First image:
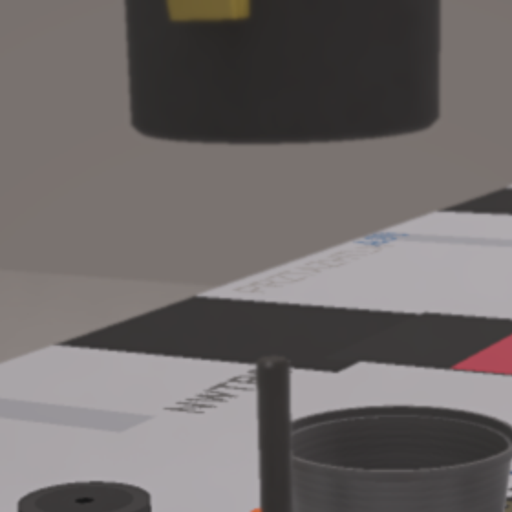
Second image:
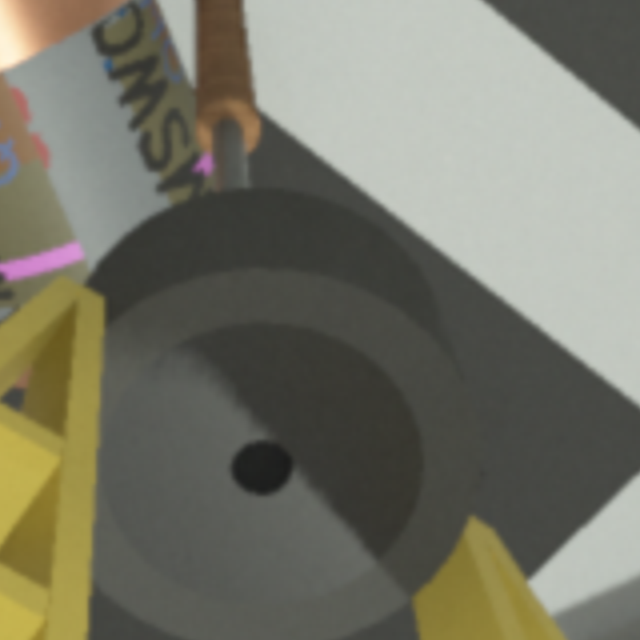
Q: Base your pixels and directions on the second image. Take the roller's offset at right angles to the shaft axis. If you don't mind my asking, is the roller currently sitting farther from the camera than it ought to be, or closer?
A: farther
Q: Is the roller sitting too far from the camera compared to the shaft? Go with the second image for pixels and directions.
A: Yes
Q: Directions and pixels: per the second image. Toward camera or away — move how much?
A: 2.5 mm toward the camera.
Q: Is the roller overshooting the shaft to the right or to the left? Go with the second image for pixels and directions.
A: right
